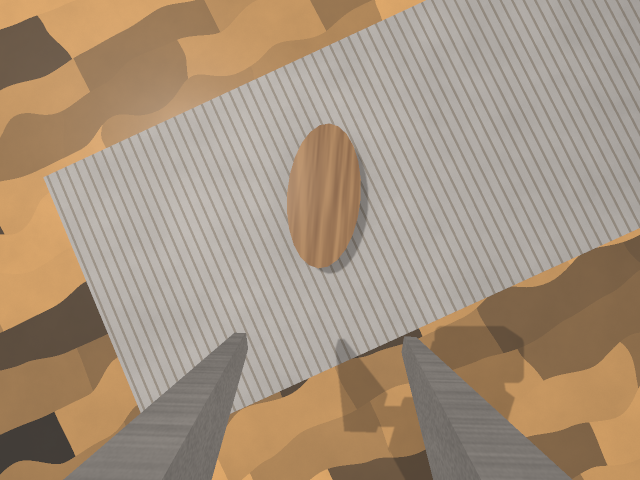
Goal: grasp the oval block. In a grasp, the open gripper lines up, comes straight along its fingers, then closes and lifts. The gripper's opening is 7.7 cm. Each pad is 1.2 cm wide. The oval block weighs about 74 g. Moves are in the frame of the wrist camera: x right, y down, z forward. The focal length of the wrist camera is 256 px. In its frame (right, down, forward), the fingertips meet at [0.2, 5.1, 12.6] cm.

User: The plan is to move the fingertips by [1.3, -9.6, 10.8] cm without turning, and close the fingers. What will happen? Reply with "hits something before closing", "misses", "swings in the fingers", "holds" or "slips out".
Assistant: hits something before closing

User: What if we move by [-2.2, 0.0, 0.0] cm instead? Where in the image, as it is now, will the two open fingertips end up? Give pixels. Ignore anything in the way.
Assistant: [202, 340] and [357, 344]

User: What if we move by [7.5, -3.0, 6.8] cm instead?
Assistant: [370, 266] and [472, 268]

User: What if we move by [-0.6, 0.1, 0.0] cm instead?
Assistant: [234, 343] and [390, 347]

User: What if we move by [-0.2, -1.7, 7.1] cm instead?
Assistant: [270, 282] and [370, 284]
